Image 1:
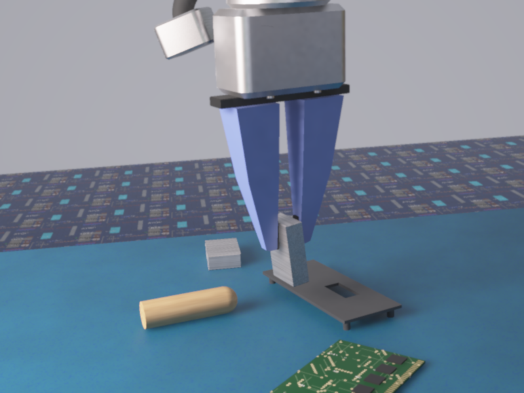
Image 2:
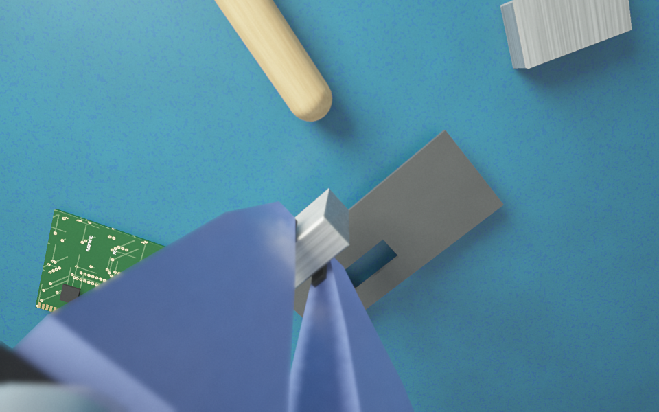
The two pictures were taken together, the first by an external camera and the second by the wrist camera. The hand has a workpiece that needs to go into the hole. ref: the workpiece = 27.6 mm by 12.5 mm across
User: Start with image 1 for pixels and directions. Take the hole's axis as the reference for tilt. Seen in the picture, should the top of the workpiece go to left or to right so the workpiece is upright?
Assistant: right
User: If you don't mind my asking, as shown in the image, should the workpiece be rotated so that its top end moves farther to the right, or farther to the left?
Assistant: Its top end should move 5° farther to the right.
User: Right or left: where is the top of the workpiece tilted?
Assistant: left
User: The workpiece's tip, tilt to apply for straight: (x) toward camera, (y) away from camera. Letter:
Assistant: x
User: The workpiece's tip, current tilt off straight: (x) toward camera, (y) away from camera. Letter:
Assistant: y
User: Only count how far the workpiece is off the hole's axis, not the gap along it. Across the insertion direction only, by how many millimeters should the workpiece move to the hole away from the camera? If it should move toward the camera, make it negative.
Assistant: +20.7 mm
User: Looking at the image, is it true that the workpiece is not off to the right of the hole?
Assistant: Yes
